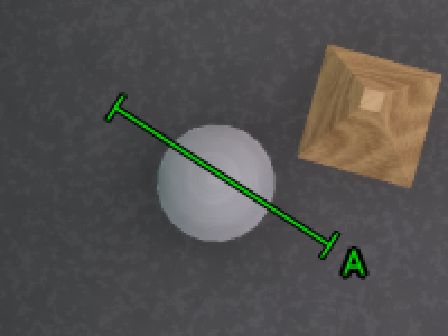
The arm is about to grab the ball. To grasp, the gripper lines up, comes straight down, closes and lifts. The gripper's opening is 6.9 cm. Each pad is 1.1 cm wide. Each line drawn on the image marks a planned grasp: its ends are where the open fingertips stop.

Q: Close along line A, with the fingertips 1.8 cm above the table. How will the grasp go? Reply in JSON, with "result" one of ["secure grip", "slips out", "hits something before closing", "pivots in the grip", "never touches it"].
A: {"result": "secure grip"}
